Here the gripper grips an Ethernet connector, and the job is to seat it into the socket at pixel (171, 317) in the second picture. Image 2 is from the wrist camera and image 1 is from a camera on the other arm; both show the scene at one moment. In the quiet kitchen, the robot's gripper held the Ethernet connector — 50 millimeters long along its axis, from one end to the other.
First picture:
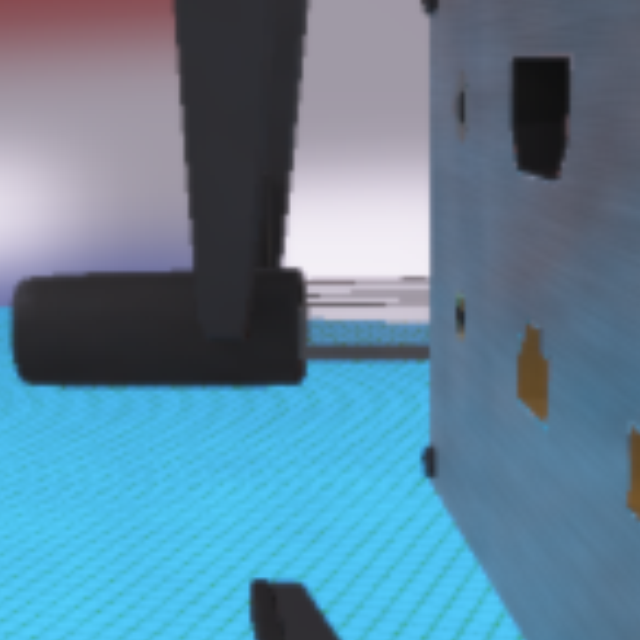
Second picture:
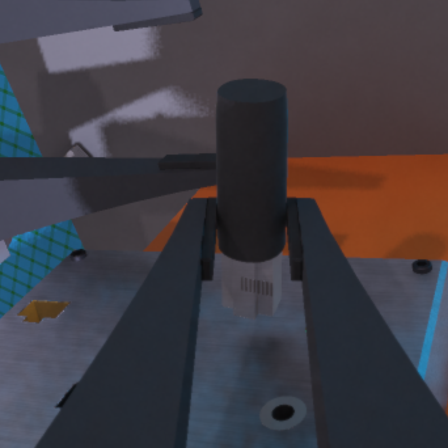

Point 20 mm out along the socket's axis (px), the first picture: x=337, y=388
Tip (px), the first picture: x=429, y=325
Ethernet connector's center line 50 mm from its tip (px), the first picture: x=30, y=331
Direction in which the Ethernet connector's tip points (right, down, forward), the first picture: [0.97, 0.00, -0.25]
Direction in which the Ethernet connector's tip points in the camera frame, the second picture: [0.00, 0.93, 0.36]
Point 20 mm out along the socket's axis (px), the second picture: x=153, y=243
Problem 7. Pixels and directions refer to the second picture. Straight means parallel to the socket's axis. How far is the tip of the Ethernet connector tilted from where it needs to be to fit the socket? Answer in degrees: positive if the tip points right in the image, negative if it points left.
-9°
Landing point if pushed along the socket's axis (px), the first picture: x=484, y=322
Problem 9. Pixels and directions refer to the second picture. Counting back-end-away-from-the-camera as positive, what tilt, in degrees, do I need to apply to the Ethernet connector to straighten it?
5 degrees
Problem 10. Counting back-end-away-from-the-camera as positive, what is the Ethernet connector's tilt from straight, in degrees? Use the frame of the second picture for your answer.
-5 degrees
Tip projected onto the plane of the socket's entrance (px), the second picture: x=257, y=328
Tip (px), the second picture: x=252, y=303
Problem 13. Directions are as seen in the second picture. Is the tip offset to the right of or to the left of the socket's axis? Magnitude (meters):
Right, 0.0188 m
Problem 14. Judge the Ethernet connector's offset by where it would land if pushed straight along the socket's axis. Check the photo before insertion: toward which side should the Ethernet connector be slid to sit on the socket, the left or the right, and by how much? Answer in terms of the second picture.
The left, 18.8 mm
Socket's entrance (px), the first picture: x=532, y=380
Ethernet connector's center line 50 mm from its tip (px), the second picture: x=252, y=92
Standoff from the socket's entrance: 0.0065 m
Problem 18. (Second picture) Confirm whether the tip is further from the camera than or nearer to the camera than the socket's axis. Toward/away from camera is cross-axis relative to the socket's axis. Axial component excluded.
Nearer
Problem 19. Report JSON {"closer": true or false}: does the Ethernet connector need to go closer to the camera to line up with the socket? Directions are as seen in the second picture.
{"closer": false}
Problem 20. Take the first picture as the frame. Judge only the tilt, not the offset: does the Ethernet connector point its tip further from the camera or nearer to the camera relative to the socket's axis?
Nearer
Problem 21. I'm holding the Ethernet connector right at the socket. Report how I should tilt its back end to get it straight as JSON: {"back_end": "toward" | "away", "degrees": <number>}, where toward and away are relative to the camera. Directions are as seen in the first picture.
{"back_end": "toward", "degrees": 10}
